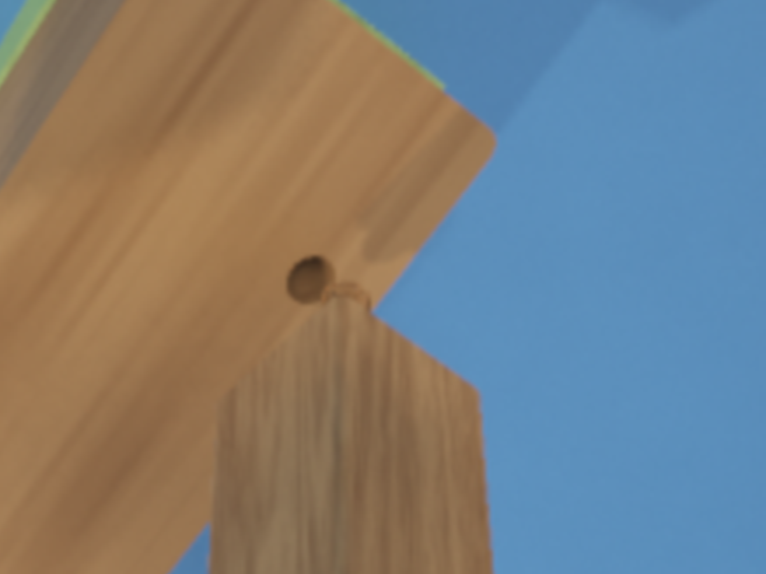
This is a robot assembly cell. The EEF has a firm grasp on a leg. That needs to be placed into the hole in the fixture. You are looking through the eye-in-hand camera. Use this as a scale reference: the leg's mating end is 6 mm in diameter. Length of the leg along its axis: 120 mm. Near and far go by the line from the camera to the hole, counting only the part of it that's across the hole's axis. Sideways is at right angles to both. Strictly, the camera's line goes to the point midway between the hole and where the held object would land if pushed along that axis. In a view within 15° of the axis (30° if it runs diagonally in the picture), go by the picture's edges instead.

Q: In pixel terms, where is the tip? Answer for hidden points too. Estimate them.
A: (345, 299)
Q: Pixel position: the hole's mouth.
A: (311, 280)
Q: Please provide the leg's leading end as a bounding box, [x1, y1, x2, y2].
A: [321, 280, 369, 318]
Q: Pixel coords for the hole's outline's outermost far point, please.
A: (324, 297)
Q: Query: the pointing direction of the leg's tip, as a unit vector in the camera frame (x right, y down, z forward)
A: [0.01, -0.71, 0.71]
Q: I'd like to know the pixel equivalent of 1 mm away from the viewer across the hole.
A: 6.9
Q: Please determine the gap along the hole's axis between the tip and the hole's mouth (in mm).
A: 6.2
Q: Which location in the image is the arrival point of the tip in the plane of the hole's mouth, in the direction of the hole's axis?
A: (327, 277)
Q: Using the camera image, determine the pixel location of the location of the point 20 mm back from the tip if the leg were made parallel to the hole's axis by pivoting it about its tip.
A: (412, 381)
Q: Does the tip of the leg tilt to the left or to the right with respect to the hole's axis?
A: right
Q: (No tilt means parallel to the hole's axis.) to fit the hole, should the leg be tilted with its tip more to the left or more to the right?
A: left
